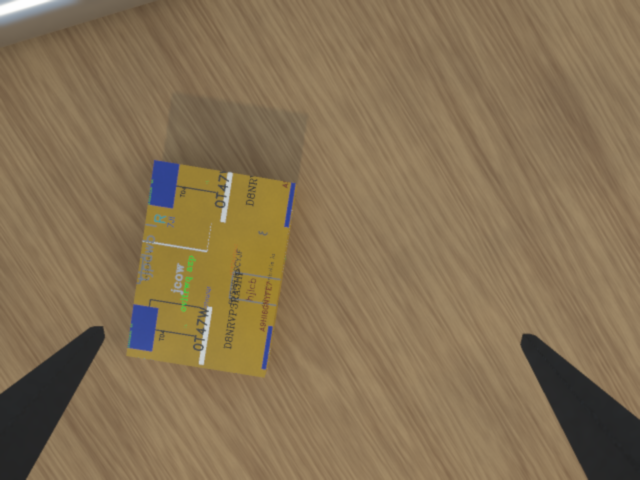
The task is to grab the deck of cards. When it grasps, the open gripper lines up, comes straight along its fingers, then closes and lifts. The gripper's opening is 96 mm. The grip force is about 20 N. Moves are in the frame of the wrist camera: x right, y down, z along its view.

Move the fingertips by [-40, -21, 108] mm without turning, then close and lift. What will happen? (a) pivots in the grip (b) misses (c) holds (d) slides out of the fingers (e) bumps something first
c

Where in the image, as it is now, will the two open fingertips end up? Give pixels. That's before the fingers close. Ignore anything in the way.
[118, 240] and [334, 244]

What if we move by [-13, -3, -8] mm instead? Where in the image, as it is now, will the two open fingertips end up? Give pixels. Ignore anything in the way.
[25, 326] and [474, 335]

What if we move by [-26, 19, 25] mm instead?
[50, 383] and [394, 389]

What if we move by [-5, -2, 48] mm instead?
[152, 297] and [447, 302]

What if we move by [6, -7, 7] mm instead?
[141, 299] and [533, 306]

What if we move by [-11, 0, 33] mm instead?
[114, 311] and [440, 317]

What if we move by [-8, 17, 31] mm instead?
[121, 371] and [449, 377]
